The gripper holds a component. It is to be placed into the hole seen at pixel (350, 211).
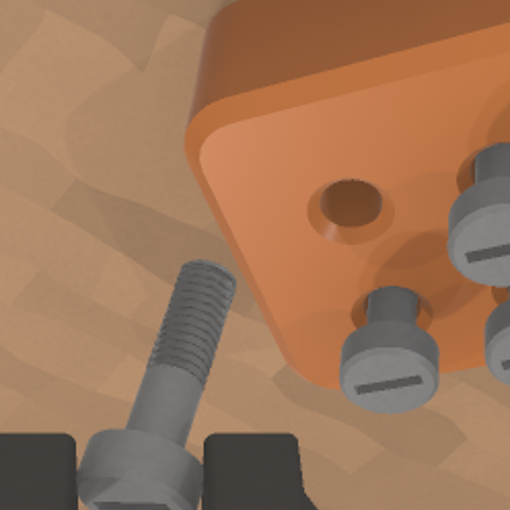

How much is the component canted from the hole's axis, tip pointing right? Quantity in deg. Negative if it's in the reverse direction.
+8
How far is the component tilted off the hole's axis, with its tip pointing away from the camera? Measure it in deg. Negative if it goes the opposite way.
-10
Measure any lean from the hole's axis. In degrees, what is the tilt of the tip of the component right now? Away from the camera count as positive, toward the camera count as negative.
-10°
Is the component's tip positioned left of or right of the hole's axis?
left
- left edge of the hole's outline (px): (319, 208)
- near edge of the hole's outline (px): (354, 187)
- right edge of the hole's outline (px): (382, 215)
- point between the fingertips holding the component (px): (139, 470)
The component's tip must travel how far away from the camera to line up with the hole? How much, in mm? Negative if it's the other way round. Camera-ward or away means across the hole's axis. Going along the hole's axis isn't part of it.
+8.5
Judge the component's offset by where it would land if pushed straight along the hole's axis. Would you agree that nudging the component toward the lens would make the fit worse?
Yes
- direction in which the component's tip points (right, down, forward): [0.29, -0.85, 0.44]
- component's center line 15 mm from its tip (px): (166, 403)
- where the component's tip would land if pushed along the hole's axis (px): (231, 139)
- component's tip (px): (208, 277)
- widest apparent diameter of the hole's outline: 63 px
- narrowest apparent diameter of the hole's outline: 48 px
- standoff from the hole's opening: 21.2 mm
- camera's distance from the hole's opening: 16.1 cm
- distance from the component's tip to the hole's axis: 16.2 mm
